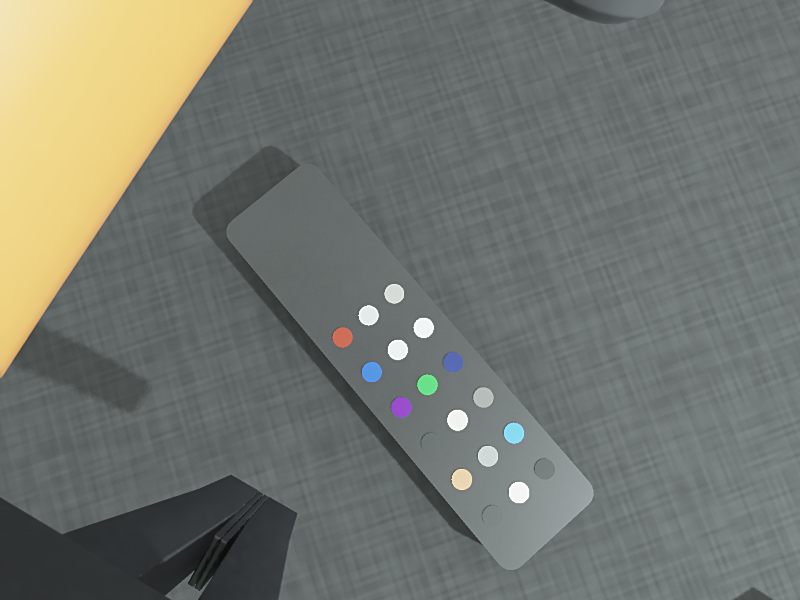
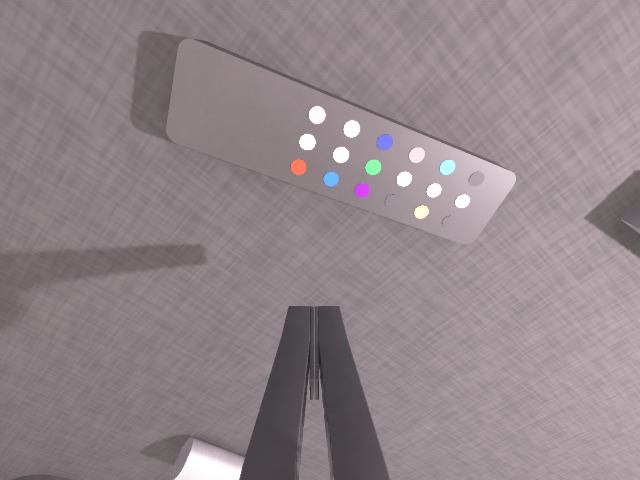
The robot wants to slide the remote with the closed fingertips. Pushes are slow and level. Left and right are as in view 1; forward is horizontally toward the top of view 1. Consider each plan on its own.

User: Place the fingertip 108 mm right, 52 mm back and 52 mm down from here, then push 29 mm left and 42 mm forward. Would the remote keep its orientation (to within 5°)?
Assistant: Yes.

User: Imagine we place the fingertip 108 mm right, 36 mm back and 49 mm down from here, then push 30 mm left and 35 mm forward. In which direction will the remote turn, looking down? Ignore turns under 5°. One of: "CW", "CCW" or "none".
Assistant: none

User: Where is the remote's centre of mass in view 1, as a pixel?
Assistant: [404, 358]

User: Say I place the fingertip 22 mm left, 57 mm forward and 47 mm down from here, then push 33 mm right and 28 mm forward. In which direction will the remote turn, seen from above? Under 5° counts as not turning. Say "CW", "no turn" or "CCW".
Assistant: CW
